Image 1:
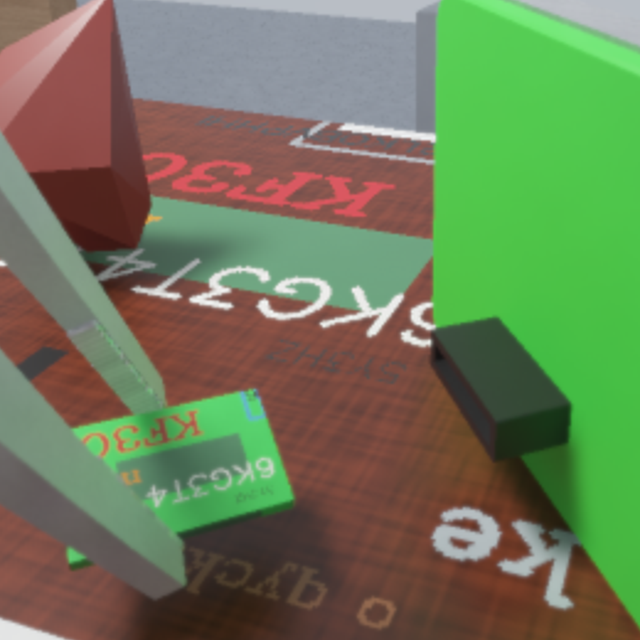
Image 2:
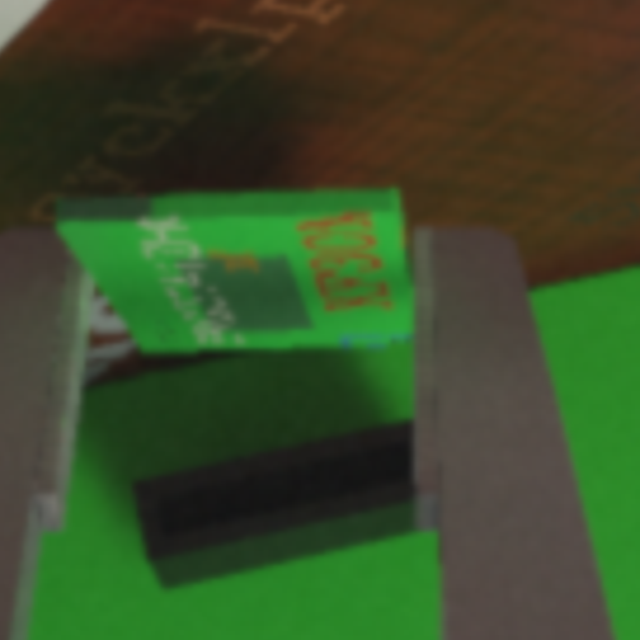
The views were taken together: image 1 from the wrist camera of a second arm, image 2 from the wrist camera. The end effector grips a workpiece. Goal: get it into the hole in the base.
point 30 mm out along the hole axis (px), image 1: (289, 428)

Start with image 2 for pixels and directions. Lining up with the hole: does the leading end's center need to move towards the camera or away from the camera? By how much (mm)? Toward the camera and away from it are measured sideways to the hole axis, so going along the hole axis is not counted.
4 mm towards
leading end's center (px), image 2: (282, 336)
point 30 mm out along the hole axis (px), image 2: (268, 397)
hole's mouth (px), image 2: (287, 487)
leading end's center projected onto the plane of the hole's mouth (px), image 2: (300, 441)
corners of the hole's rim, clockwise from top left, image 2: (155, 496), (409, 439), (419, 478), (162, 537)

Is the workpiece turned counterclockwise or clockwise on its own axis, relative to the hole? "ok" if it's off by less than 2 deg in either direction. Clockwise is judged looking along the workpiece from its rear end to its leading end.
clockwise

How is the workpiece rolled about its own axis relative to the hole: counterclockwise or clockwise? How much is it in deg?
13 deg clockwise

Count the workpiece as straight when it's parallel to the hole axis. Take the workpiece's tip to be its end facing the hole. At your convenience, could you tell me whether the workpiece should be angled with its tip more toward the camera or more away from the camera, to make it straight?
Toward

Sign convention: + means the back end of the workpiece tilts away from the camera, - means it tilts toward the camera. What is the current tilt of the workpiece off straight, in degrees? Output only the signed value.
-2
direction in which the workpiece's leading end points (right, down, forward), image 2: [0.08, 0.34, 0.94]
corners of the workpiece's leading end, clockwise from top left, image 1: (256, 388), (294, 498), (294, 507), (256, 396)
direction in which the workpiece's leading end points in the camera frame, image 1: [0.89, -0.12, 0.44]
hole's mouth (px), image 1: (459, 390)
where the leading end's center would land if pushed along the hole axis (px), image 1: (454, 403)

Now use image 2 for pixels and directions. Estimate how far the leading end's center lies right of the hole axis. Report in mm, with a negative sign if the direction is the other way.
2
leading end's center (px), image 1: (274, 444)
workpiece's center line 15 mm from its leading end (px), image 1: (180, 468)
